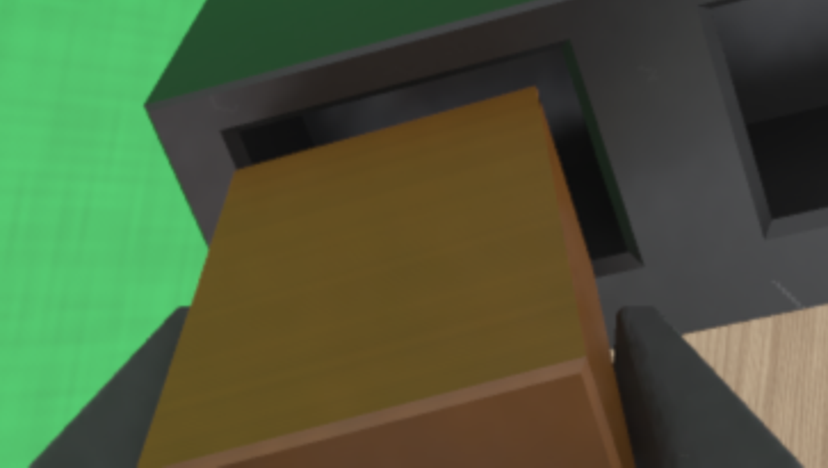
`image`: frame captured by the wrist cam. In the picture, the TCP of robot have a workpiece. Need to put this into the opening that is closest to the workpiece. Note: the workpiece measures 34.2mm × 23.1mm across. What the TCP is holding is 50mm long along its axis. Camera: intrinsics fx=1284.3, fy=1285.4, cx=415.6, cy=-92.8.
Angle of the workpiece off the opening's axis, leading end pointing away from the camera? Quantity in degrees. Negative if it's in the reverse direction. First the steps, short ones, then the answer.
Leading end at [415, 218]
30 mm back along its center line: [410, 386]
If it were straight, that would be at [383, 410]
The difference has a component of 26.8 px towards the camera
At about 9.01 px/mm, that's 26.8 / 9.01 = 3.0 mm
Its back end leans asin(3.0 / 30) = 6° that way, so its leading end points away from the camera
Answer: +6
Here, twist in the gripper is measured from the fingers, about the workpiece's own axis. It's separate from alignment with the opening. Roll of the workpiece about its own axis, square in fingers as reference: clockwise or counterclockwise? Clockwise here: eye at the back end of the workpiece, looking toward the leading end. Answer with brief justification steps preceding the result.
Across its leading end, its midline runs from [275, 256] to [558, 178]
Square in the fingers, that would run from [267, 216] to [563, 219]
So it's rolled about 17° counterclockwise
Answer: Counterclockwise
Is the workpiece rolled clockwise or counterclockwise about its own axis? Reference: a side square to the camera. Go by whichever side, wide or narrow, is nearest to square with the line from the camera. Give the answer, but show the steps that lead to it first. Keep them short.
Across its leading end, its midline runs from [275, 256] to [558, 178]
Square to the camera, that would run from [267, 213] to [563, 222]
So it's rolled about 19° counterclockwise
Answer: Counterclockwise
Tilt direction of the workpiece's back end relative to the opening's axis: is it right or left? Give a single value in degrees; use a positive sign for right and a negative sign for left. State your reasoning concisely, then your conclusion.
Leading end at [415, 218]
30 mm back along its center line: [410, 386]
If it were straight, that would be at [383, 410]
The difference has a component of 22.5 px right
At about 11.28 px/mm, that's 22.5 / 11.28 = 2.0 mm
Its back end leans asin(2.0 / 30) = 4° that way, so its leading end points left
Answer: +4
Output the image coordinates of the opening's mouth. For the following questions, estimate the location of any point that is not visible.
[432, 198]
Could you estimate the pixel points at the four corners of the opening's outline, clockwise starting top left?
[235, 137], [560, 53], [629, 259], [317, 329]
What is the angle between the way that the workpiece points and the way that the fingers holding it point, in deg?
6
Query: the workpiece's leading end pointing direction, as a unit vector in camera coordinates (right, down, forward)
[0.02, -0.26, 0.96]
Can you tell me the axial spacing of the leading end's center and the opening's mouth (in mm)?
3.8
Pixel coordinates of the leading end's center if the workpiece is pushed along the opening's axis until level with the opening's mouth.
[418, 199]
